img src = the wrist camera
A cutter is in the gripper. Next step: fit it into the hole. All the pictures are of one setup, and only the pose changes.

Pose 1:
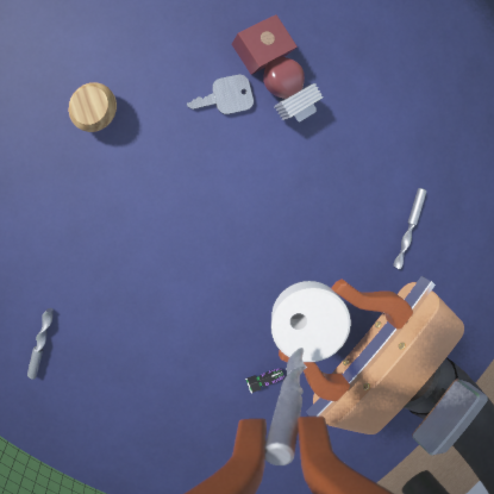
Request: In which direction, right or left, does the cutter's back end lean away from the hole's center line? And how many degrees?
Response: 7.7° left
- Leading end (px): (298, 354)

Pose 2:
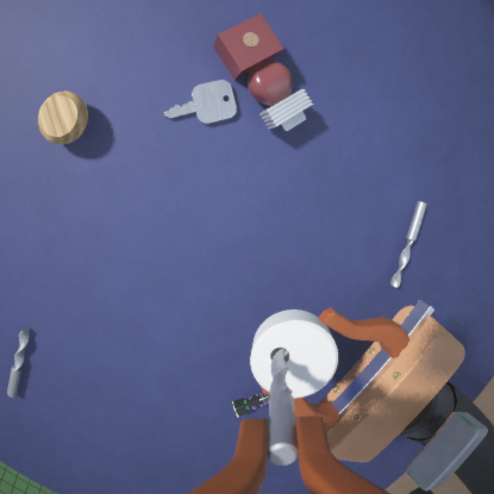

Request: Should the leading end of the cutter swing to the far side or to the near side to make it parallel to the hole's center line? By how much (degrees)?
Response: 0.0°

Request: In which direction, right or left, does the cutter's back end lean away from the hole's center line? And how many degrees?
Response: 0.0°
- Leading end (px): (280, 356)
